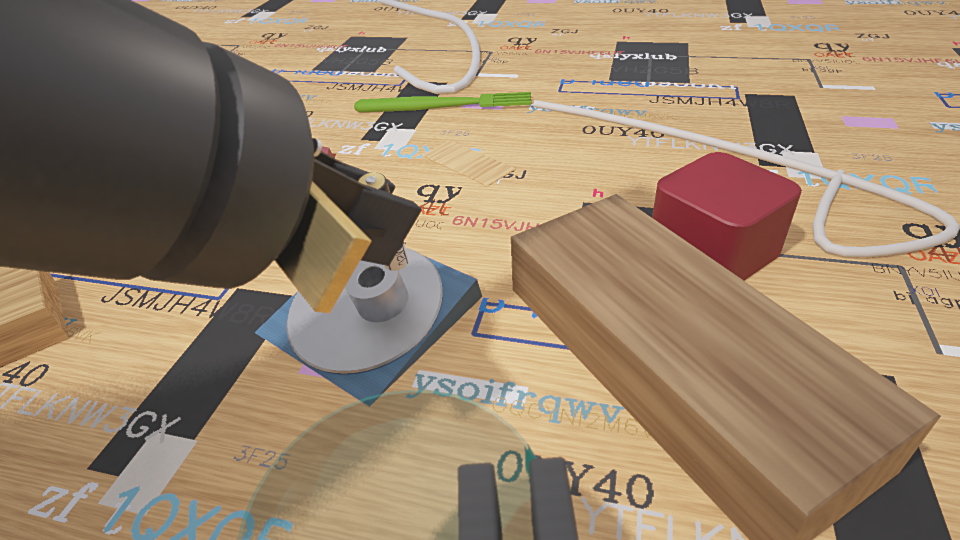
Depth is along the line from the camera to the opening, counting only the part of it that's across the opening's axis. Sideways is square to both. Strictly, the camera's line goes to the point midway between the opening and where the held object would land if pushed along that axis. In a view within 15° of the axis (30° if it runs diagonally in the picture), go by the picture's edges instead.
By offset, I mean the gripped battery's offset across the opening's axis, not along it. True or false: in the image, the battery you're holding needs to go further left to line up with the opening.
True
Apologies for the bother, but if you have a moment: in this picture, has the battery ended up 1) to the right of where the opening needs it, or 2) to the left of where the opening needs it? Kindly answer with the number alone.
1
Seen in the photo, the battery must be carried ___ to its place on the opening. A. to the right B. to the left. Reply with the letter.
B
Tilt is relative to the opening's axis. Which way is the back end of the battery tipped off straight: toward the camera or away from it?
The back end is tipped toward the camera.
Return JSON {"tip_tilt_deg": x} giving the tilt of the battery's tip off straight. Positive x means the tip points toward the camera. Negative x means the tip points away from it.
{"tip_tilt_deg": -4.6}
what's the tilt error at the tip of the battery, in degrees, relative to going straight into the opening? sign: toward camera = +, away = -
-4.6°
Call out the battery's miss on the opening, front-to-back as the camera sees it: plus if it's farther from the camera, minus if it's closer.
-9.1 mm
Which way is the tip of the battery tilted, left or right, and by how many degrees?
Left, 3.4 degrees
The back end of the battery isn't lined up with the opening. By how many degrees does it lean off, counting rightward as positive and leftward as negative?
+3.4°
